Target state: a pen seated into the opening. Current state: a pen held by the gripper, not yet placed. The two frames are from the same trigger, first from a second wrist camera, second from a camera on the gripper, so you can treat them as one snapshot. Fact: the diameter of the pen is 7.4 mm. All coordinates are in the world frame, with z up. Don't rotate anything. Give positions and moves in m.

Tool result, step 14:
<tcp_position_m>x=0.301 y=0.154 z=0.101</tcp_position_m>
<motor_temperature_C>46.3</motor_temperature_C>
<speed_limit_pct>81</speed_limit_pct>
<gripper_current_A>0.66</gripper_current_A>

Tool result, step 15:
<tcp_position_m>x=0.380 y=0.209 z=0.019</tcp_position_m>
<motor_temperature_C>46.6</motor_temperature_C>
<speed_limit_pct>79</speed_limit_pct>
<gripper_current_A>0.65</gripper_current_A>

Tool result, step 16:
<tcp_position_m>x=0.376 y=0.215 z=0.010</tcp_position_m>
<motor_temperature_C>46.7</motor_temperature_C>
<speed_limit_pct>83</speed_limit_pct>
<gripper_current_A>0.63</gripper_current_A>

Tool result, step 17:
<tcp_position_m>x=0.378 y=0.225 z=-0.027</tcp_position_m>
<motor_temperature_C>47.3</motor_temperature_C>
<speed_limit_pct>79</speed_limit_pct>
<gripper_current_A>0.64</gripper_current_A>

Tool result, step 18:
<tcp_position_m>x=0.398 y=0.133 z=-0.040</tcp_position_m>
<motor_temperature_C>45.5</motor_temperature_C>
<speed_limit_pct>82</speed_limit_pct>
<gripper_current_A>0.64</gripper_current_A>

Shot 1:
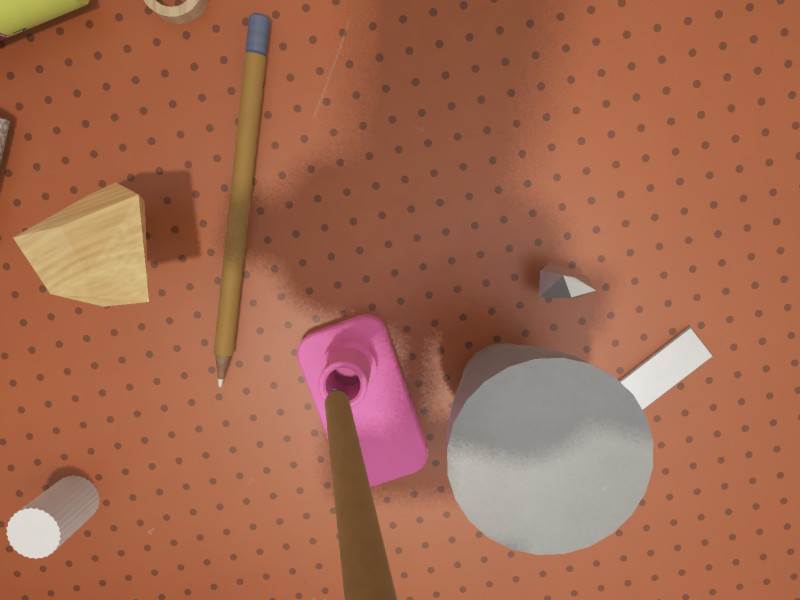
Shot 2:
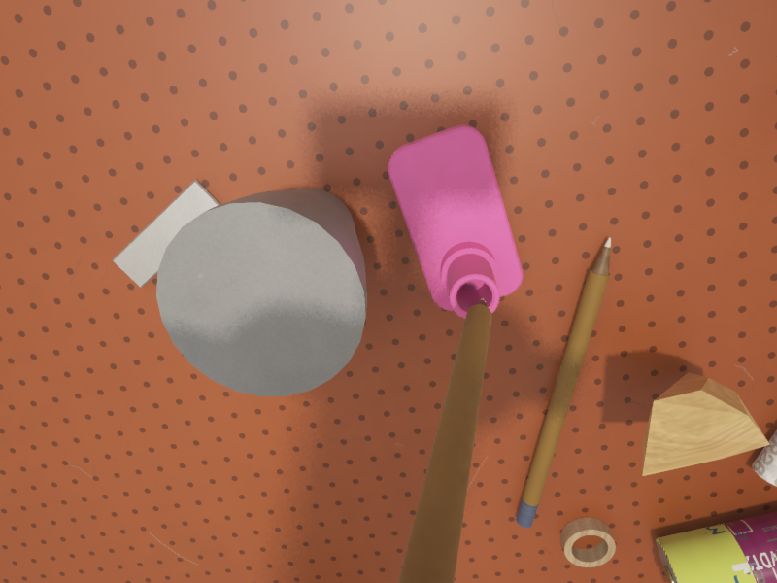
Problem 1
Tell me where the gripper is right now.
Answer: x=0.398 y=0.133 z=-0.040
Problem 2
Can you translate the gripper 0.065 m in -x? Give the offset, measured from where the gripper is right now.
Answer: x=-0.065 y=0.000 z=0.000
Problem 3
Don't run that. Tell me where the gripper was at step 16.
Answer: x=0.376 y=0.215 z=0.010
